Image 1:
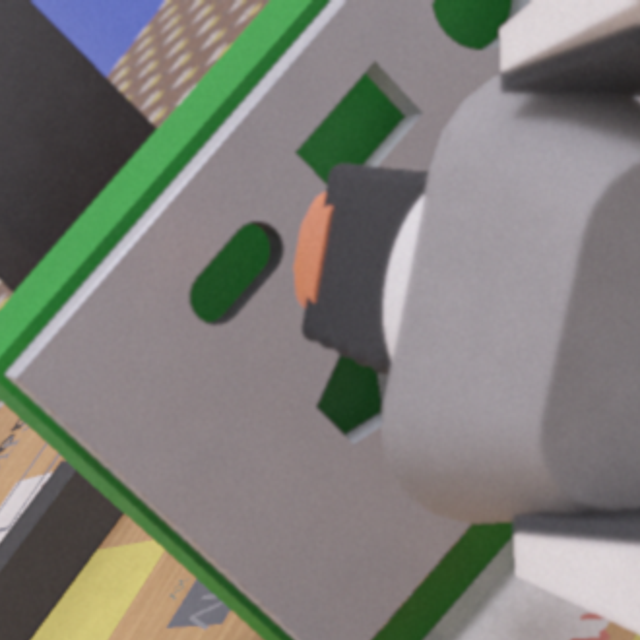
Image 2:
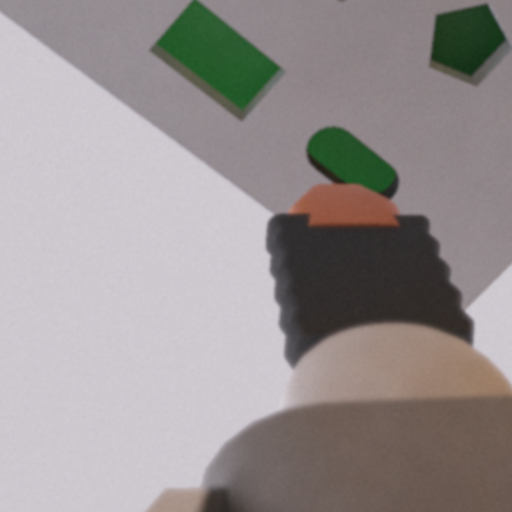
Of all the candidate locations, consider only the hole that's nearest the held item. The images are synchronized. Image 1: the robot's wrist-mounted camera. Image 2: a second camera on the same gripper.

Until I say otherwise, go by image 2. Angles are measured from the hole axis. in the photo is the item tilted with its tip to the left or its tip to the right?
left
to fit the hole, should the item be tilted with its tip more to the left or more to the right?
right
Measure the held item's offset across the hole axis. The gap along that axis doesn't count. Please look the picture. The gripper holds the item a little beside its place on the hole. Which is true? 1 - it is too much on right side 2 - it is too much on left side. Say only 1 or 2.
2
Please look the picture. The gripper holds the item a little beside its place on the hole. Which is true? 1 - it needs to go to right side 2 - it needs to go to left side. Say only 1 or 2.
1
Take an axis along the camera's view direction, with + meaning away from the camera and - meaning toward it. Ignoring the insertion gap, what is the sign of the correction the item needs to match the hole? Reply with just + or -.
+
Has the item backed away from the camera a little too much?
No
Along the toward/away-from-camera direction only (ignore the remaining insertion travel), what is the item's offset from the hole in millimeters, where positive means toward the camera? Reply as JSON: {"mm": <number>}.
{"mm": 4.0}
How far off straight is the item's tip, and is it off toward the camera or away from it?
5.9°, toward the camera
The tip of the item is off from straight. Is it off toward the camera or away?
toward
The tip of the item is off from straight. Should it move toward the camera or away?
away
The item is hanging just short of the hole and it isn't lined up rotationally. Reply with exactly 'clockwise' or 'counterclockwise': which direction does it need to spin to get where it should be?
clockwise
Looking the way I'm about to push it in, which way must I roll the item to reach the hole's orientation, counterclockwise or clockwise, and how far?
Clockwise, 35.9°.
